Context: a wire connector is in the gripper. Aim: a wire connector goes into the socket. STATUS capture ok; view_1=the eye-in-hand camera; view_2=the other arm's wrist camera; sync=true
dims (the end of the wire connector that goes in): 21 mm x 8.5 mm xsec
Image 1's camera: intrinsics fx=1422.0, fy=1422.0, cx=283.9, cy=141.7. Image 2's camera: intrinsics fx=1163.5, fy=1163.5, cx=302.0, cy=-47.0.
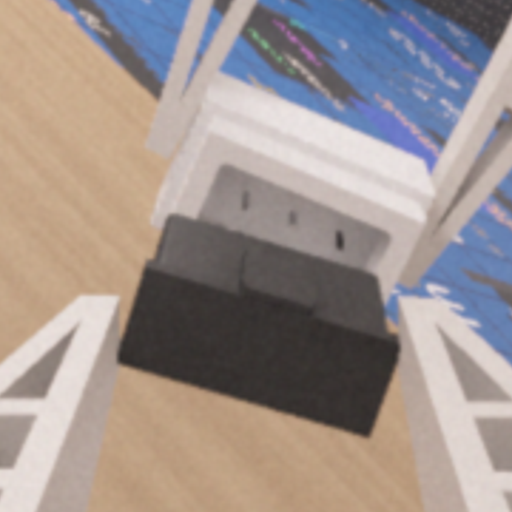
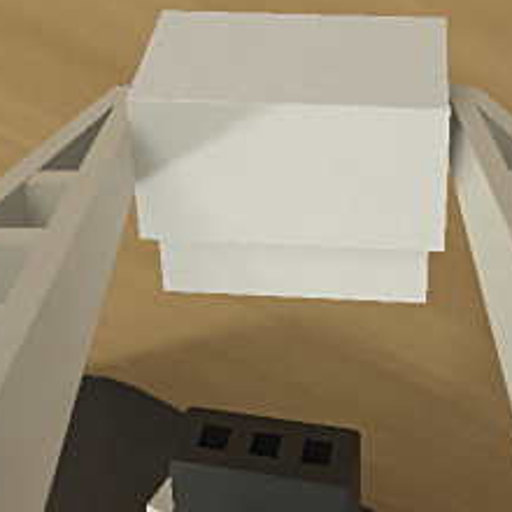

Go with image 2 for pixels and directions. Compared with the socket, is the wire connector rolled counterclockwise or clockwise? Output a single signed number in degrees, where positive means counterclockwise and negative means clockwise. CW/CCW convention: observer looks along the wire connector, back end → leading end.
6
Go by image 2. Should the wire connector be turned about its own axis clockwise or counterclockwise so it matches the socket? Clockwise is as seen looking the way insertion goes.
Clockwise
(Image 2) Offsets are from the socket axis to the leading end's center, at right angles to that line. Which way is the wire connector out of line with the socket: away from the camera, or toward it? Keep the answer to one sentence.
It is out of line toward the camera.
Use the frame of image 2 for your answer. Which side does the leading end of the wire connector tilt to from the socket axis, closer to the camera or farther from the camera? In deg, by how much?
0°
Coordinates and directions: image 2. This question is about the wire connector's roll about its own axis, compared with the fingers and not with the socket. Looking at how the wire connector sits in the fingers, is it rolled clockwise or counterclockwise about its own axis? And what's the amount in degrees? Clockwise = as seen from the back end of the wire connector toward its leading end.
Clockwise, 17°
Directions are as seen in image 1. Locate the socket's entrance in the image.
[292, 232]
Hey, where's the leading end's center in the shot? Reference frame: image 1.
[262, 283]
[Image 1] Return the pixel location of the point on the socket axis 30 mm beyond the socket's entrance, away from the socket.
[294, 333]
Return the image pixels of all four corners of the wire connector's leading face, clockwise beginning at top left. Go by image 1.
[168, 209], [381, 274], [353, 354], [142, 291]
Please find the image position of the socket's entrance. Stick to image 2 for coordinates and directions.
[299, 250]
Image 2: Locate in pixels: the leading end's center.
[265, 444]
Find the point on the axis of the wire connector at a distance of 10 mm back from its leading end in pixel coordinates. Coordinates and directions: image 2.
[268, 505]
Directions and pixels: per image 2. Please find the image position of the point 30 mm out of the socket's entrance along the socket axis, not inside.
[305, 451]
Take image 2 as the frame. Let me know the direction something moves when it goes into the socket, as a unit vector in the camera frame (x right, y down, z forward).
[-0.02, -0.90, -0.44]
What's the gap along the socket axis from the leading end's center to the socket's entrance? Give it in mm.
26.7 mm
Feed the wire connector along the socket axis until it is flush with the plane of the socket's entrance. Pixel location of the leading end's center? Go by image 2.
[256, 262]
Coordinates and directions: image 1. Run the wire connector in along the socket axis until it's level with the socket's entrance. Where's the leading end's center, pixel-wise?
[265, 200]
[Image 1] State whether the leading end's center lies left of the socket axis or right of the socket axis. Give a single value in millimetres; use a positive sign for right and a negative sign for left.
-3.1
